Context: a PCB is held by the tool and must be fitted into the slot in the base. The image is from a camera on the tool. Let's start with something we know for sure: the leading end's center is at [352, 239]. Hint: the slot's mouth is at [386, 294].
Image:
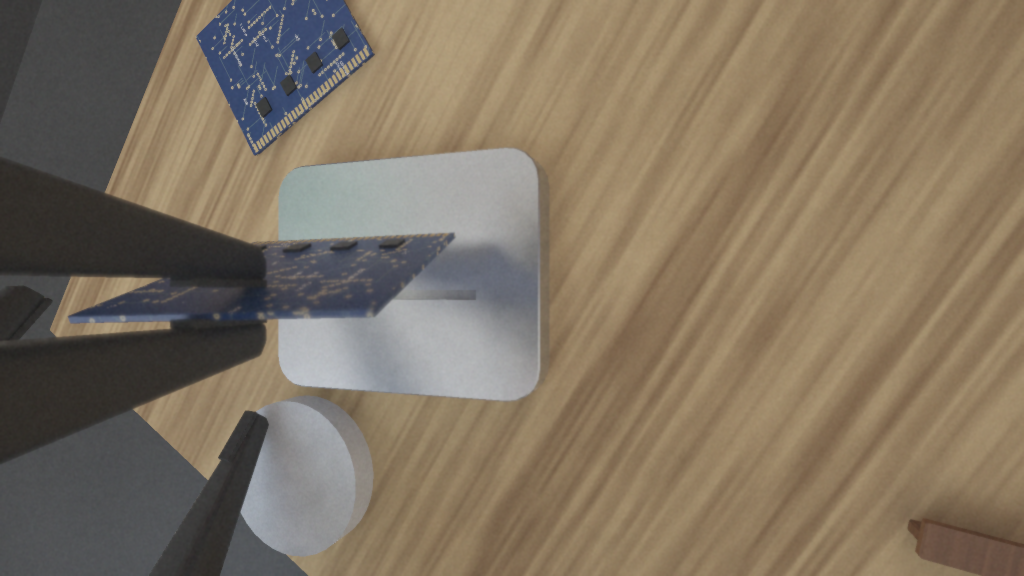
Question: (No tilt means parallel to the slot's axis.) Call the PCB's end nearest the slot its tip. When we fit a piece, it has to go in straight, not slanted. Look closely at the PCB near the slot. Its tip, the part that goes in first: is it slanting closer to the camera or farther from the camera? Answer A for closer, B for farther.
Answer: B
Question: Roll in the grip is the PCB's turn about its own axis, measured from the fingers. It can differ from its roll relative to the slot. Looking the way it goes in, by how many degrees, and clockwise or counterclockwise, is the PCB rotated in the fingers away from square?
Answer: It's rotated 2° counterclockwise away from square.
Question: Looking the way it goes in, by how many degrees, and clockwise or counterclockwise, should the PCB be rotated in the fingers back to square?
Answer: It should be rotated 2° clockwise back to square.
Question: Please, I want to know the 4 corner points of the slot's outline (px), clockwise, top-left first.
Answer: [307, 289], [475, 289], [475, 299], [307, 298]
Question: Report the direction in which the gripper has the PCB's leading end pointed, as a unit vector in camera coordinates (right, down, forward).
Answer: [0.14, -0.33, 0.93]
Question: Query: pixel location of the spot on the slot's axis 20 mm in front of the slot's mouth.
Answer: [349, 295]
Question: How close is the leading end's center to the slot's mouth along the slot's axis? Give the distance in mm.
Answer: 20 mm
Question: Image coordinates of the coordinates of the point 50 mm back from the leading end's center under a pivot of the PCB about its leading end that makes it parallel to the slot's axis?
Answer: [204, 218]
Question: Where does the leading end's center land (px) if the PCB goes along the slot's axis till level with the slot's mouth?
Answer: [388, 245]
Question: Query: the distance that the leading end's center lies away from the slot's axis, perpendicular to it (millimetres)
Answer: 17 mm
